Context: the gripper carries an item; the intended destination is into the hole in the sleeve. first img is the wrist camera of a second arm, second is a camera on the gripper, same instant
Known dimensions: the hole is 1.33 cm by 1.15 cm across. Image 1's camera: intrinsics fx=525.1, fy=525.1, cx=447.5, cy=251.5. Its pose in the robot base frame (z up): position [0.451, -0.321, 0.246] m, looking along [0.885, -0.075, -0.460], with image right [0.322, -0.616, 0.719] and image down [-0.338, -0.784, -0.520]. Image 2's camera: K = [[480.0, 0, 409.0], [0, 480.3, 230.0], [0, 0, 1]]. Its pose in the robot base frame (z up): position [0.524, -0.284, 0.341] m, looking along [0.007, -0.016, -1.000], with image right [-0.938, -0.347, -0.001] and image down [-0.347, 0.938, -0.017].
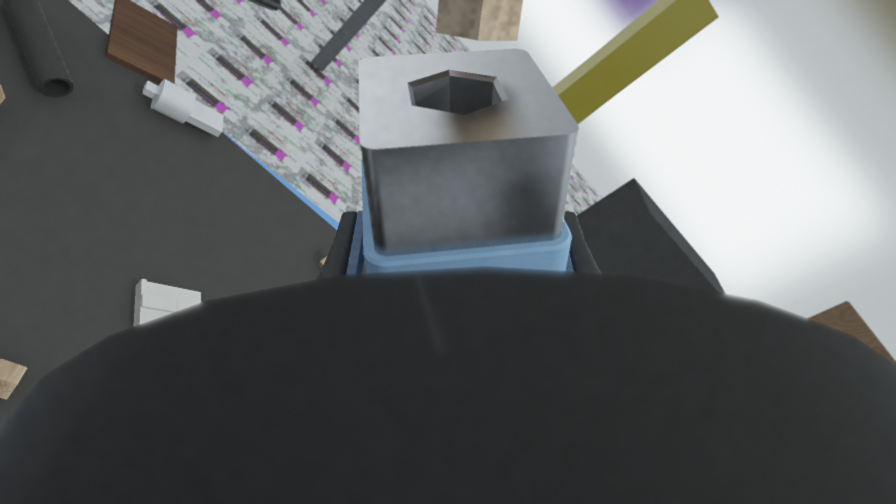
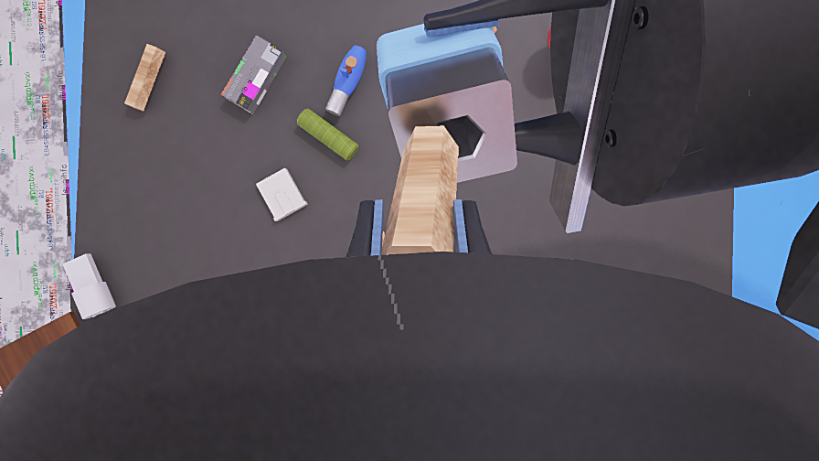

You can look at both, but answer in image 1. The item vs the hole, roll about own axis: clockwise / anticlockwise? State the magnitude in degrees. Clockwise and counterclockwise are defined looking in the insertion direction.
Clockwise, 8 degrees
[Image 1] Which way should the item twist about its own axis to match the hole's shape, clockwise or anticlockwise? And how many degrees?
Anticlockwise, 8 degrees
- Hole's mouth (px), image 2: [456, 140]
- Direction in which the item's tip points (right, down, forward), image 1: [-0.10, 0.86, 0.51]
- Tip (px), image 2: [431, 147]
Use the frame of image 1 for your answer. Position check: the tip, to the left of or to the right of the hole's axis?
Right
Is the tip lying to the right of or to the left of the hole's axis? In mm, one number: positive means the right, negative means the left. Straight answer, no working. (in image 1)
2.5
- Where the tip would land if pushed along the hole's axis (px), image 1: [474, 71]
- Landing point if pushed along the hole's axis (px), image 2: [428, 134]
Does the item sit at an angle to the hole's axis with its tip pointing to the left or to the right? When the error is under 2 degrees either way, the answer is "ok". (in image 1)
Left
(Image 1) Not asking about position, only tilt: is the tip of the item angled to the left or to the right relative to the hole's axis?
Left
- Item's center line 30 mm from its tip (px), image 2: [419, 232]
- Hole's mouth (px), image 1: [456, 90]
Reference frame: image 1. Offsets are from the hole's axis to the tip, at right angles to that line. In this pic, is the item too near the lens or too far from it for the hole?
Too far
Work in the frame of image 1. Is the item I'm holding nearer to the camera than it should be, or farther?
It's farther than it should be.
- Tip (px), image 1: [475, 33]
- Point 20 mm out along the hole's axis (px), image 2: [470, 195]
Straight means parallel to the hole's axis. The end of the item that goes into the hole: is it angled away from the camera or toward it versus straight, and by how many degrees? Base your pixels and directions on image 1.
Toward the camera, 10°
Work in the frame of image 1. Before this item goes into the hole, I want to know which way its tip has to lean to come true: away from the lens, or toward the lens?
Away from the lens
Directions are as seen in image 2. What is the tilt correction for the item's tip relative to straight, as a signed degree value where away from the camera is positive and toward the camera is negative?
-8°
